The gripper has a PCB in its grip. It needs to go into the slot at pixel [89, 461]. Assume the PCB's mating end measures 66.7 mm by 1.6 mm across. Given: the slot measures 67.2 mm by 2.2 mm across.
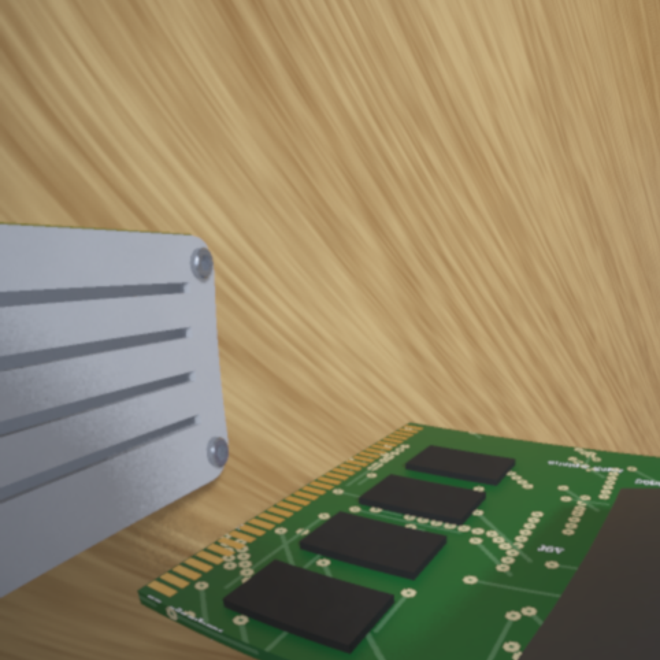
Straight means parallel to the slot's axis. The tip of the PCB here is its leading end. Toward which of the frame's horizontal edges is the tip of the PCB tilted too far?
Toward the top edge
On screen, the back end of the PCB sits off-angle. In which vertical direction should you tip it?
Up
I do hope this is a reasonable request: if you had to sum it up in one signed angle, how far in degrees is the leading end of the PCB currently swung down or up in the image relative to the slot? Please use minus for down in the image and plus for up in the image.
+8°
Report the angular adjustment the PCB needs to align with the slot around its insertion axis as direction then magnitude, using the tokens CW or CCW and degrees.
CW 2
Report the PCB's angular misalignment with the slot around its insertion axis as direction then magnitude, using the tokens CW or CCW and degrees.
CCW 2
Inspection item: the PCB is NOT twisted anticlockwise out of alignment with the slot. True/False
False
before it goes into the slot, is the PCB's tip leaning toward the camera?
no
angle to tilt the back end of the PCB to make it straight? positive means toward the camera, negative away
-4°
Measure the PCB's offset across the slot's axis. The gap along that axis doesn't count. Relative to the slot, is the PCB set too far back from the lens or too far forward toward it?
Too far back from the lens, 3.5 mm.
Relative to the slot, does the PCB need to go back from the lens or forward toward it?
Forward toward the lens, 3.5 mm.
